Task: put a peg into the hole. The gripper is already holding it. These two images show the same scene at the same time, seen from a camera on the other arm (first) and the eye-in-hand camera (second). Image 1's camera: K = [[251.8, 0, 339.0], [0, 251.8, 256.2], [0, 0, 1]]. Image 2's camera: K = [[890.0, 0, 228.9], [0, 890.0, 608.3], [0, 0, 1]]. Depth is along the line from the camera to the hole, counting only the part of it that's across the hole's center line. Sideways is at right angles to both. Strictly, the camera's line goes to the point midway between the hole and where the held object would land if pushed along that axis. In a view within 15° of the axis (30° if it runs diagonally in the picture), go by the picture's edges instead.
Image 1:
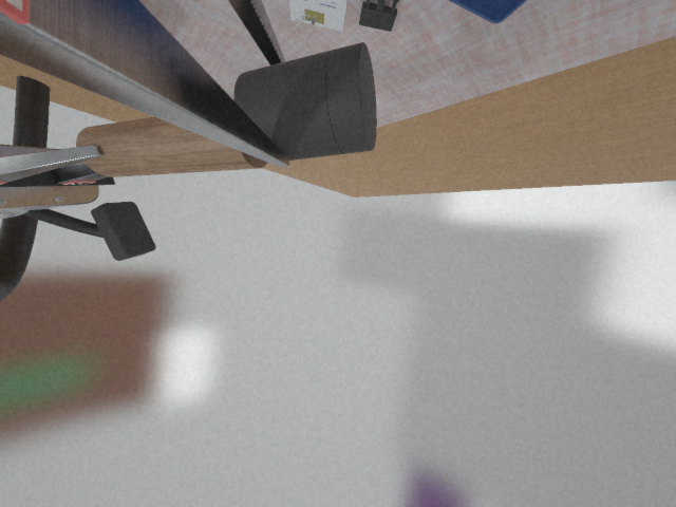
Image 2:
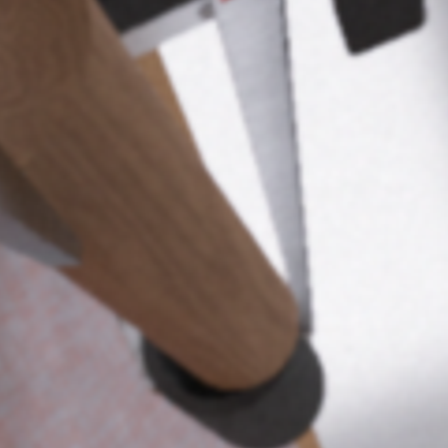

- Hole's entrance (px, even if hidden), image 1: (261, 120)
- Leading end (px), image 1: (254, 137)
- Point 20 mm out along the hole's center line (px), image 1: (230, 126)
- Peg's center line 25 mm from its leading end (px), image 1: (217, 141)
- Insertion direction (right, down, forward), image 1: [0.95, 0.01, -0.30]
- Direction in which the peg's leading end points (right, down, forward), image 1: [0.95, 0.05, -0.30]
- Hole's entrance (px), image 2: (215, 336)
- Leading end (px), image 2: (238, 325)
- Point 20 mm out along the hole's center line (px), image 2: (193, 312)
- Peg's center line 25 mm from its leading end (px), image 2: (206, 293)
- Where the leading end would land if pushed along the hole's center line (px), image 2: (243, 332)
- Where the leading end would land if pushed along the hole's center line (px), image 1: (263, 135)
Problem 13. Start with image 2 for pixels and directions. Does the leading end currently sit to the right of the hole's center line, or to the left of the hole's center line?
Right
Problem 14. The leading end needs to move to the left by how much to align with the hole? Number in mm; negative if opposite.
7.5
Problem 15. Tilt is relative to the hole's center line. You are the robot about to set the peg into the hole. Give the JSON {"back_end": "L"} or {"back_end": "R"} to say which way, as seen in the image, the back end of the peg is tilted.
{"back_end": "L"}
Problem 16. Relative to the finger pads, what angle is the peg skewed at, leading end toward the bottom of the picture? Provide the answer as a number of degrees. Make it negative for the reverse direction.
-1
